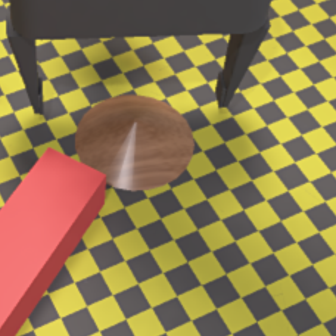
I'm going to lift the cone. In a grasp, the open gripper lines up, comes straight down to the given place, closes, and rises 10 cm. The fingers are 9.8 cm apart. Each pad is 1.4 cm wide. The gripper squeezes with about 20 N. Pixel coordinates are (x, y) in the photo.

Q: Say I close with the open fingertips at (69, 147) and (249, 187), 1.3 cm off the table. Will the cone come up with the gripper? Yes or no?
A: No
